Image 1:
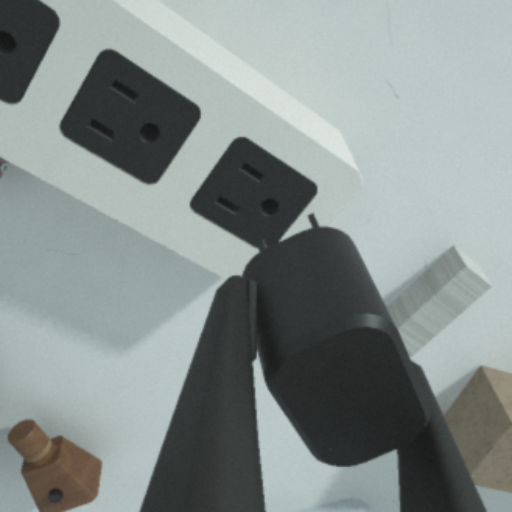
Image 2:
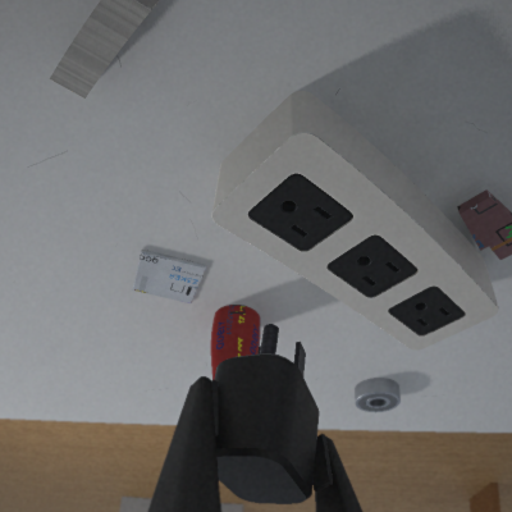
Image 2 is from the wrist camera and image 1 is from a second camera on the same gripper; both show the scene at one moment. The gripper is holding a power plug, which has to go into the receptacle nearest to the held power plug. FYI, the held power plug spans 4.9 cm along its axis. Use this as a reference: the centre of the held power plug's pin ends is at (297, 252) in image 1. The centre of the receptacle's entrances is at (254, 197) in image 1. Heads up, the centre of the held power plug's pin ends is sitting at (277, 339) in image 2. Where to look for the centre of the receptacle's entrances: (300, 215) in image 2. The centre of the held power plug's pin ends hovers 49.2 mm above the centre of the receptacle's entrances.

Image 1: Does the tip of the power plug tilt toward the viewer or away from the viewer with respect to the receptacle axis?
Toward

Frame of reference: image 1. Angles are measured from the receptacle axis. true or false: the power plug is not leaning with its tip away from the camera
true

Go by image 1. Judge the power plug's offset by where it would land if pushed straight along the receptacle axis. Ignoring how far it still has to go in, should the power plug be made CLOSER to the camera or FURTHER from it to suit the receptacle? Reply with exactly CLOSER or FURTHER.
FURTHER

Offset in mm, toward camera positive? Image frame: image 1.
8.6 mm

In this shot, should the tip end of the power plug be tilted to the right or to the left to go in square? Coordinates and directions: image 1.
It should be tilted to the right.

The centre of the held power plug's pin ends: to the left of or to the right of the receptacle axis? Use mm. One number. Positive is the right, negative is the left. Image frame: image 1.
8.2

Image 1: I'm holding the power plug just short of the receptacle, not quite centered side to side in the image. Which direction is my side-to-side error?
Rightward.

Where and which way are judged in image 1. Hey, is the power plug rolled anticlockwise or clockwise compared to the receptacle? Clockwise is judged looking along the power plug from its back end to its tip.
Clockwise

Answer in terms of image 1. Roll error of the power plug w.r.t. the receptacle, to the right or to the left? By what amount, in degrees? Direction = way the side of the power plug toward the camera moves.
30° right

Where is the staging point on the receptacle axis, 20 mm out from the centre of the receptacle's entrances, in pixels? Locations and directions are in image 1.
(259, 230)

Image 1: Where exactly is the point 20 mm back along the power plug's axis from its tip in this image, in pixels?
(317, 305)

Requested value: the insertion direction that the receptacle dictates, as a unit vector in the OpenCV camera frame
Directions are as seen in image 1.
[-0.11, -0.59, 0.80]

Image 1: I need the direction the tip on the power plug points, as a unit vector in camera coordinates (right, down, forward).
[-0.19, -0.63, 0.75]

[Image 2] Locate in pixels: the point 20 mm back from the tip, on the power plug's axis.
(270, 392)

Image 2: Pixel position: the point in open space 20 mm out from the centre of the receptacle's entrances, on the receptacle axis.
(301, 253)

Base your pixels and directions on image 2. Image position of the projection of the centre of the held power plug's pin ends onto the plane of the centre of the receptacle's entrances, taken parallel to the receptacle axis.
(280, 233)

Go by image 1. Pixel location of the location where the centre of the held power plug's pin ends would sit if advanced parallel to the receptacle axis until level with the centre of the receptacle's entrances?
(275, 165)
